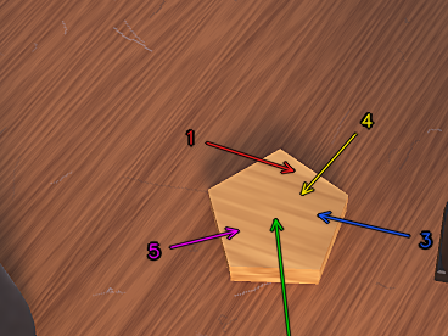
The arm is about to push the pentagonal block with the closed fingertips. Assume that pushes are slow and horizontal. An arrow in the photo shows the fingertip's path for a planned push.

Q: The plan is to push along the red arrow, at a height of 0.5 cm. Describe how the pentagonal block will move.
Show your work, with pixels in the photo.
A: The push goes from [206, 142] to [292, 170].
In the photo, it goes mostly right.
The center of mass is at [277, 220].
The push's line passes above the center of mass.
Pushing right, above the center of mass, turns it clockwise.
Answer: It slides, and turns clockwise by about 35° (seen from above).
